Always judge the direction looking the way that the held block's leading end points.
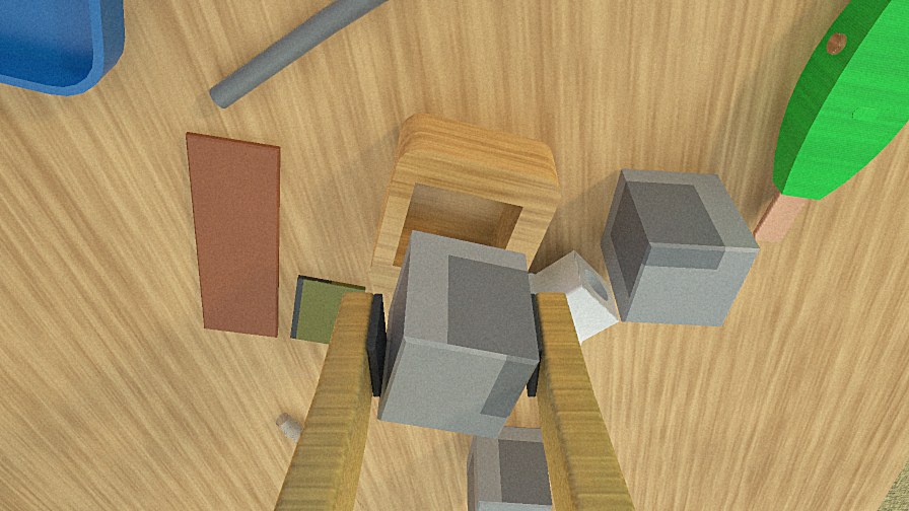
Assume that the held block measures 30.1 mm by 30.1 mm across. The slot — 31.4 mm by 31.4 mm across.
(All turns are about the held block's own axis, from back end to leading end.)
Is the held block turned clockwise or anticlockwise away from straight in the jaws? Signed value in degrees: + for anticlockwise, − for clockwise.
-15
